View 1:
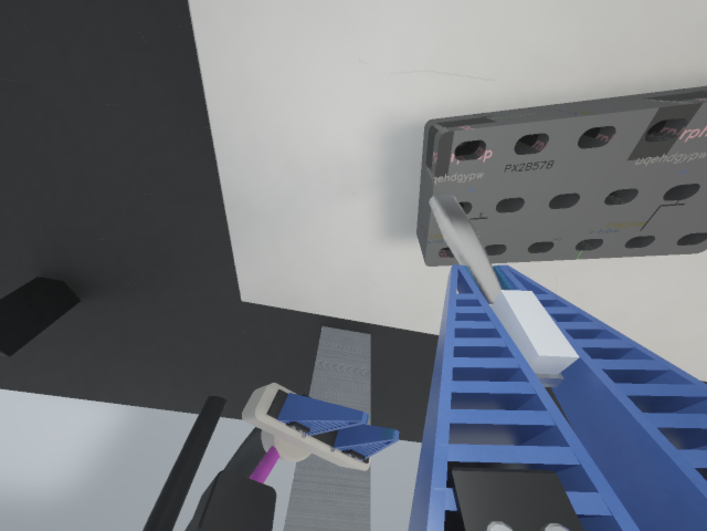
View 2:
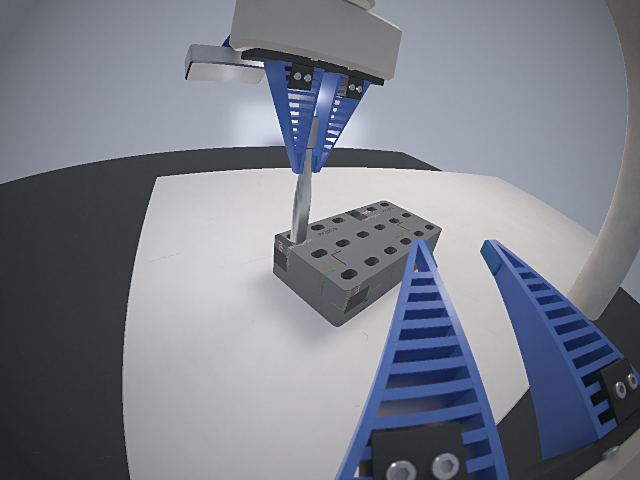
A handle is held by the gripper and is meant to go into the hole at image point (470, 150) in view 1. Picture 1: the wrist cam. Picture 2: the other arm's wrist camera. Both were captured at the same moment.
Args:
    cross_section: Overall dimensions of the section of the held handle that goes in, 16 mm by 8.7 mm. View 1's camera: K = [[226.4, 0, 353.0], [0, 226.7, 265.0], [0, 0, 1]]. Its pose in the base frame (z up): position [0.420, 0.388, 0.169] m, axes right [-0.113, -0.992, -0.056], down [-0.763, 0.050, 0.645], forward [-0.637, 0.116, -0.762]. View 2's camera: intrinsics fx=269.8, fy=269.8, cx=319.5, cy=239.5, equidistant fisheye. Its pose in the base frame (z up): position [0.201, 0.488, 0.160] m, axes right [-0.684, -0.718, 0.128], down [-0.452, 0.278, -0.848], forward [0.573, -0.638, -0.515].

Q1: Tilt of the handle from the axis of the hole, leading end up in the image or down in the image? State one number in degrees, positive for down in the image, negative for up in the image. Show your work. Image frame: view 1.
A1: Leading end at (440, 198)
50 mm back along its center line: (465, 244)
If it were straight, that would be at (466, 243)
The difference has a component of 0.8 px down in the image
At about 1.89 px/mm, that's 0.8 / 1.89 = 0.4 mm
Its back end leans asin(0.4 / 50) = 0° that way
=> 0
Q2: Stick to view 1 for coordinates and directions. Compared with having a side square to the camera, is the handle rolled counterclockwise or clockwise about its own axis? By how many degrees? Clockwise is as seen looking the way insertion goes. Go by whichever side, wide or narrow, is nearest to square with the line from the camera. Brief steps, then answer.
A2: Across its leading end, its midline runs from (433, 198) to (448, 198)
Square to the camera, that would run from (433, 202) to (448, 194)
So it's rolled about 36° clockwise
=> clockwise, 36°
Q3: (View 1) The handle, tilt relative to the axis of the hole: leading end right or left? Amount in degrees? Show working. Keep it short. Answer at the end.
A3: Leading end at (440, 198)
50 mm back along its center line: (465, 244)
If it were straight, that would be at (466, 243)
The difference has a component of 0.9 px left
At about 2.18 px/mm, that's 0.9 / 2.18 = 0.4 mm
Its back end leans asin(0.4 / 50) = 0° that way
=> 0°
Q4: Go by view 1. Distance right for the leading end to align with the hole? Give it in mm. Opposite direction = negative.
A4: 13.1
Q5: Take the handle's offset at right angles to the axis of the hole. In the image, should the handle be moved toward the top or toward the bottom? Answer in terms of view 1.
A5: Top
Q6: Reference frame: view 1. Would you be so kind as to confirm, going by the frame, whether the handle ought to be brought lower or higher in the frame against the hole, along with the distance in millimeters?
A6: Higher, 25.7 mm
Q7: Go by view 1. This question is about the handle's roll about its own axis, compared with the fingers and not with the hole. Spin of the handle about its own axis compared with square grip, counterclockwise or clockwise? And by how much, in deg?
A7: 0°
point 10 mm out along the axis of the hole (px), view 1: (476, 155)
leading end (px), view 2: (298, 242)
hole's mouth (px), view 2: (294, 235)
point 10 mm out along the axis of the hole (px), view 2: (294, 227)
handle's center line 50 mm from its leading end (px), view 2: (303, 191)
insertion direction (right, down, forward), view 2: [-0.13, 0.85, 0.51]
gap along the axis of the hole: 9.9 mm
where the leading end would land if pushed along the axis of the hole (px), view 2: (297, 251)
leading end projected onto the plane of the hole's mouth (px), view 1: (437, 192)
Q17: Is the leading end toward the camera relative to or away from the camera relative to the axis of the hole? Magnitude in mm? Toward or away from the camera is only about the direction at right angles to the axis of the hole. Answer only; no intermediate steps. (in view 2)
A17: toward, 28.5 mm
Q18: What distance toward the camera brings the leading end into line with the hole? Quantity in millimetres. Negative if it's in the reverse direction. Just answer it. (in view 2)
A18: -28.5
